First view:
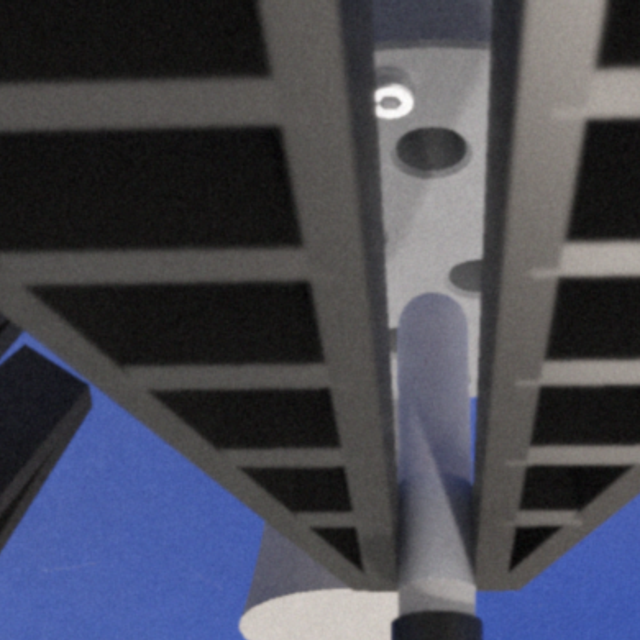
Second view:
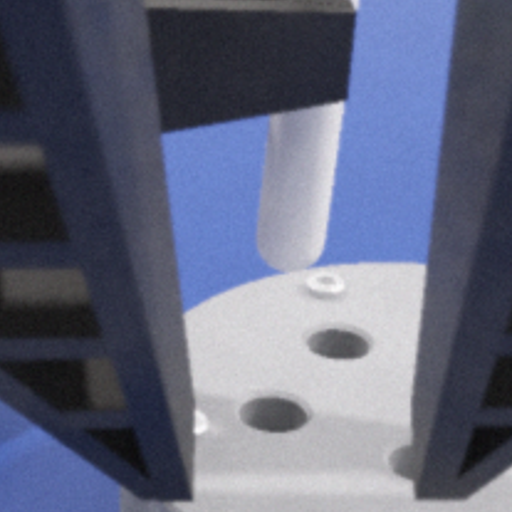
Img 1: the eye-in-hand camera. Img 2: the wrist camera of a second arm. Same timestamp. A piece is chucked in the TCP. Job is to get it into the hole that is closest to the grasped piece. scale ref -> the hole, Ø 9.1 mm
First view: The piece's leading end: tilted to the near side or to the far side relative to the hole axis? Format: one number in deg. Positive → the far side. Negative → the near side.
-2
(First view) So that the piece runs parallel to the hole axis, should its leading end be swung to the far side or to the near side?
Far side
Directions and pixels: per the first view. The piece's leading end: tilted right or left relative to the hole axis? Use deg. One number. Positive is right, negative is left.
0
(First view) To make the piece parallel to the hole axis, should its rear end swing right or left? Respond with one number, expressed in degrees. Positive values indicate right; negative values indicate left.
0
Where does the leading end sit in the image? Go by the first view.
(432, 297)
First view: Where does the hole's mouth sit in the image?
(431, 153)
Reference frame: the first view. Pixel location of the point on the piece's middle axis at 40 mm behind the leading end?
(436, 615)
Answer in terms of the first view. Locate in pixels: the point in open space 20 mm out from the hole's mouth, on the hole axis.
(432, 288)
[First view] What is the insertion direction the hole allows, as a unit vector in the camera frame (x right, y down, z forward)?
[0.02, -0.91, 0.41]
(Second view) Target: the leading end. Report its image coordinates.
(286, 268)
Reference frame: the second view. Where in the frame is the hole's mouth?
(273, 410)
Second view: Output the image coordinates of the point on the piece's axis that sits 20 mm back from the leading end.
(305, 118)
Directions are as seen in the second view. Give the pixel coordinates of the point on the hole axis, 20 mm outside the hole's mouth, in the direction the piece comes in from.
(285, 277)
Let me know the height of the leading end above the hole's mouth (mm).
21.3 mm
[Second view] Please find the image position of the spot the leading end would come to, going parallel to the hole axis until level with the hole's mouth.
(273, 410)
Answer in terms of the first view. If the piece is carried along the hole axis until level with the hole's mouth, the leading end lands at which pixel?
(431, 153)
